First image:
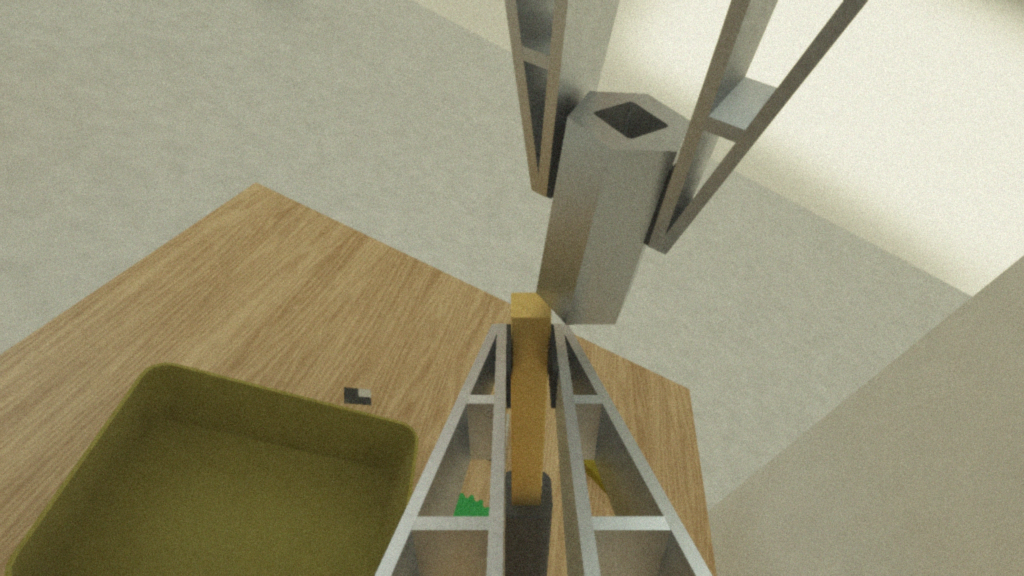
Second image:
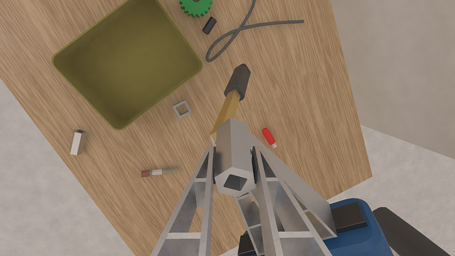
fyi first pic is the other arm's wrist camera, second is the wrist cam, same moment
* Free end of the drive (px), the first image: (530, 304)
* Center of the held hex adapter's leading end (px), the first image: (583, 293)
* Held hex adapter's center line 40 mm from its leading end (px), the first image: (623, 145)
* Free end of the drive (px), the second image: (219, 137)
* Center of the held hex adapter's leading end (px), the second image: (232, 131)
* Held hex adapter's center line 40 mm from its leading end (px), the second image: (234, 175)
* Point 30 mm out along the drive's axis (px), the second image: (209, 163)
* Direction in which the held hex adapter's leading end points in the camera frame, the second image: [-0.01, -0.56, 0.83]
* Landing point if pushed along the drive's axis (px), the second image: (233, 129)
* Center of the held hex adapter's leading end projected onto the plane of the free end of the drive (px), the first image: (581, 303)

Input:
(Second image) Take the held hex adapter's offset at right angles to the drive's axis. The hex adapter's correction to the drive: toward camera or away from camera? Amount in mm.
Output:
Away from camera, 9.5 mm.

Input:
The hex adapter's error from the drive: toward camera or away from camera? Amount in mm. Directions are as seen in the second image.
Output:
Toward camera, 9.5 mm.

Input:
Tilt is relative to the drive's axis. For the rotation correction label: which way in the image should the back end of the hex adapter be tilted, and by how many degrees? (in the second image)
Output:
Left, 10°

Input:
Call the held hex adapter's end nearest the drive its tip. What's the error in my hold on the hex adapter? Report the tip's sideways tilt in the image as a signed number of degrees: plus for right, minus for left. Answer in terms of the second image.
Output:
-10°

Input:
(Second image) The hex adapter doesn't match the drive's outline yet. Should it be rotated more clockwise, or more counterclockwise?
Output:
It should be rotated more clockwise.

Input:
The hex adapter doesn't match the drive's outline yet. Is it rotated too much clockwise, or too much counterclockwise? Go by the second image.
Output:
It's rotated too much counterclockwise.

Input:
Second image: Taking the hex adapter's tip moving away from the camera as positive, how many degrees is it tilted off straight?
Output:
-2°

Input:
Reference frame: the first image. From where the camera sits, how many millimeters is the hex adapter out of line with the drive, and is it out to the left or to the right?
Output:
12.2 mm, to the right

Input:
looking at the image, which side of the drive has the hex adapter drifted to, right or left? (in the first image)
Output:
right
